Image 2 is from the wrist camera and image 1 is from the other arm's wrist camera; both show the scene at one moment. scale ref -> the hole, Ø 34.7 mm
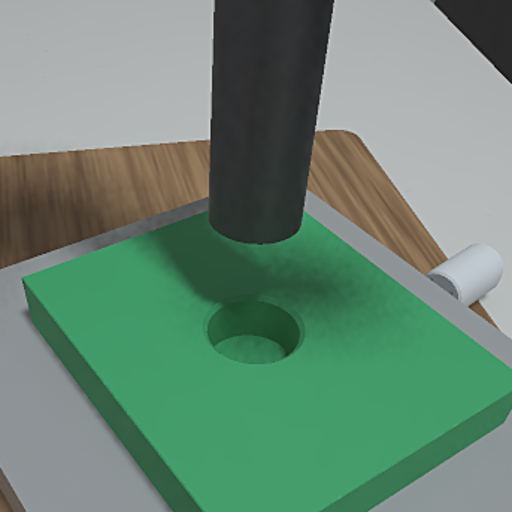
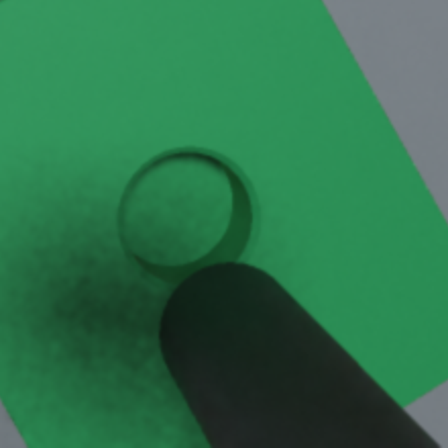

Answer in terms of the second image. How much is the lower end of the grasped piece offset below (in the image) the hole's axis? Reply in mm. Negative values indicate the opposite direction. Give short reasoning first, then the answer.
Tip at (228, 332), hole at (189, 220)
Gap along the axis ≈ 35.3 mm
Pushed straight in, it lands at (190, 287)
Its miss has a component of 67.1 px toward the bottom of the picture
Scale that way ≈ 3.87 px/mm
Offset = 67.1 / 3.87 = 17.3 mm
=> 17.3
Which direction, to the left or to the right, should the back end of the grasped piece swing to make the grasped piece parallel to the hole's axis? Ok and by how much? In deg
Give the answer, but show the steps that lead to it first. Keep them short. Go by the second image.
Tip at (228, 332)
50 mm back along its center line: (304, 433)
If it were straight, that would be at (305, 423)
The difference has a component of 1.4 px to the left
At about 5.26 px/mm, that's 1.4 / 5.26 = 0.3 mm
Its back end leans asin(0.3 / 50) = 0° that way
=> 0°
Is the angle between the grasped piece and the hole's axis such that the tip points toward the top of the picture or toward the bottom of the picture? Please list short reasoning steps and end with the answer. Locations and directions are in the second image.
Tip at (228, 332)
50 mm back along its center line: (304, 433)
If it were straight, that would be at (305, 423)
The difference has a component of 9.7 px toward the bottom of the picture
At about 5.46 px/mm, that's 9.7 / 5.46 = 1.8 mm
Its back end leans asin(1.8 / 50) = 2° that way, so its tip points toward the top of the picture
=> Up
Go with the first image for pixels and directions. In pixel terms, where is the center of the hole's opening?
(253, 327)
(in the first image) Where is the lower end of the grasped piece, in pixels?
(254, 217)
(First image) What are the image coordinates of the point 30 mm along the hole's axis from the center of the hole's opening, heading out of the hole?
(260, 261)
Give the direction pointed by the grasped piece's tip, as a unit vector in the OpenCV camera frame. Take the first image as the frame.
[-0.04, 0.67, 0.74]
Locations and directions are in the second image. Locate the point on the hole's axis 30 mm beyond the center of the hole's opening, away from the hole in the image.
(221, 250)
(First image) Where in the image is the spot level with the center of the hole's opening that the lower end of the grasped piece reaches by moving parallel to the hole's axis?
(248, 296)
